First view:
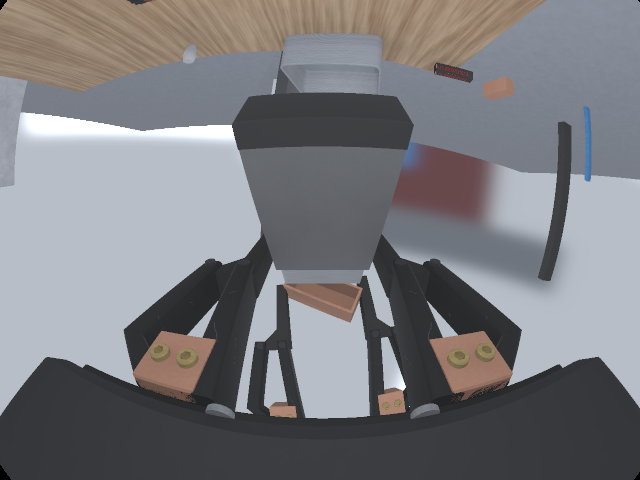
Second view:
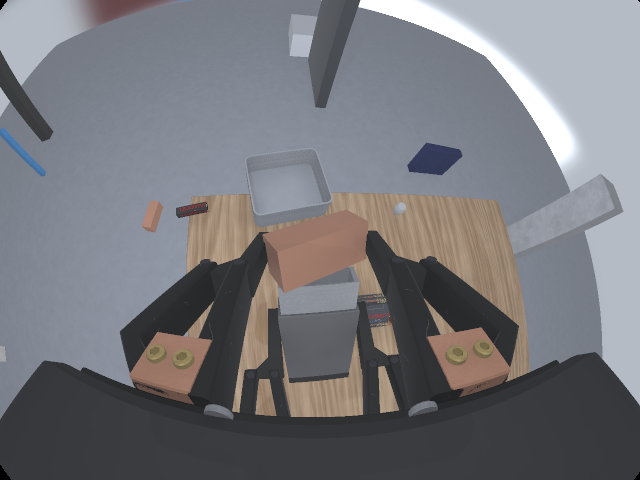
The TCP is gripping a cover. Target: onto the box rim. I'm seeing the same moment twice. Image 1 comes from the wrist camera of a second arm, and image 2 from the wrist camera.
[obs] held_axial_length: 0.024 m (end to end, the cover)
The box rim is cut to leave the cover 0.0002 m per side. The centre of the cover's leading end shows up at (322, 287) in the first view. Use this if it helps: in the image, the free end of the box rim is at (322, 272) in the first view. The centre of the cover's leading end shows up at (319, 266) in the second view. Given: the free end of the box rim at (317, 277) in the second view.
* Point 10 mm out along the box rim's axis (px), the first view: (322, 279)
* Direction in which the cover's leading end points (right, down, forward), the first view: [-0.05, -0.57, -0.82]
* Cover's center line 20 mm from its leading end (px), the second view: (317, 234)
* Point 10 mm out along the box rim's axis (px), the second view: (317, 263)
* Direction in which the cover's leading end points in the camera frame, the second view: [0.04, 0.87, 0.49]
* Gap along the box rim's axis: 11.5 mm
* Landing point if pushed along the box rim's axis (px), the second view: (319, 282)
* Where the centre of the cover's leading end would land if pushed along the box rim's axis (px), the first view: (322, 279)
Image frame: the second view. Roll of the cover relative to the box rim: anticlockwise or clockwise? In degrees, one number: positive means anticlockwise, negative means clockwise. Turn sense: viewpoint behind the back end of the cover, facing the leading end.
24
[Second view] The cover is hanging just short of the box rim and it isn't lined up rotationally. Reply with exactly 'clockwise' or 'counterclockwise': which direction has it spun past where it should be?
counterclockwise
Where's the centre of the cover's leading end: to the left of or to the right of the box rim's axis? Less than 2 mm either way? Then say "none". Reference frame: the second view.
none
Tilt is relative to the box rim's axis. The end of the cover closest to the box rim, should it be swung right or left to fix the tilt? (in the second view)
It should be swung left.
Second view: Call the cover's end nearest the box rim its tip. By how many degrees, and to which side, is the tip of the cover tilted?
3° to the right
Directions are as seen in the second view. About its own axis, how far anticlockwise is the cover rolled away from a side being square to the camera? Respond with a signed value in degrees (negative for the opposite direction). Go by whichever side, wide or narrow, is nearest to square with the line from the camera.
29
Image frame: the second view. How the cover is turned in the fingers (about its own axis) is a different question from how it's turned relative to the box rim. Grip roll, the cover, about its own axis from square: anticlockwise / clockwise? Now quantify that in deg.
Anticlockwise, 31°
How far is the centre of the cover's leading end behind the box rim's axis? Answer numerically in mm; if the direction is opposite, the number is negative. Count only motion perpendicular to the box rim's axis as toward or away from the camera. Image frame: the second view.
-5.2
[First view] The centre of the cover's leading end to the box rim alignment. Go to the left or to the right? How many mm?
Right, 0.2 mm
